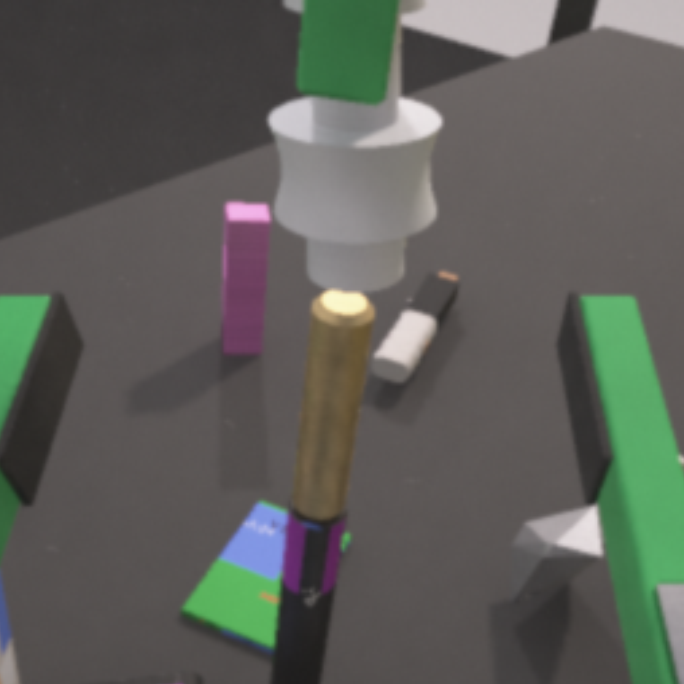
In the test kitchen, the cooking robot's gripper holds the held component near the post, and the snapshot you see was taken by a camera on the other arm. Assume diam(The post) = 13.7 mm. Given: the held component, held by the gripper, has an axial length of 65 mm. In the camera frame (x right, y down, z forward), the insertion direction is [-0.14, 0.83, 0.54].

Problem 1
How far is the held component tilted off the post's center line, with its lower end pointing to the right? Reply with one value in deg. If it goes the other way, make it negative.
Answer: 7
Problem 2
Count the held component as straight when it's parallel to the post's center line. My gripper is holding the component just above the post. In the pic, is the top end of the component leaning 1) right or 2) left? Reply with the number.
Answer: 2
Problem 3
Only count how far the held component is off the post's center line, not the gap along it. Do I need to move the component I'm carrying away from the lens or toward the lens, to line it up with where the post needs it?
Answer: I need to move it away from the lens.
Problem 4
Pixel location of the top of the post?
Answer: (344, 301)
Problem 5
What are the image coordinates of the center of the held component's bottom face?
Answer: (355, 271)
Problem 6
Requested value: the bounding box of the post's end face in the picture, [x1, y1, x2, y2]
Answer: [322, 289, 366, 313]
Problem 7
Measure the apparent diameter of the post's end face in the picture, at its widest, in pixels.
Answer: 45 px
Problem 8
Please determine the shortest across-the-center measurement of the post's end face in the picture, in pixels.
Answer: 23 px
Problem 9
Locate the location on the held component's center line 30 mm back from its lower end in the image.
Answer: (355, 125)
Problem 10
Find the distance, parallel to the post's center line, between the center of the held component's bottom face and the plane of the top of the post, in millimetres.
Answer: 11 mm
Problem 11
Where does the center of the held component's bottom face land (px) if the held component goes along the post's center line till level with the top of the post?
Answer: (349, 315)
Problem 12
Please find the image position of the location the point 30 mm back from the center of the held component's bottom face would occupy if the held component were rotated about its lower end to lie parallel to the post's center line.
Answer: (374, 128)
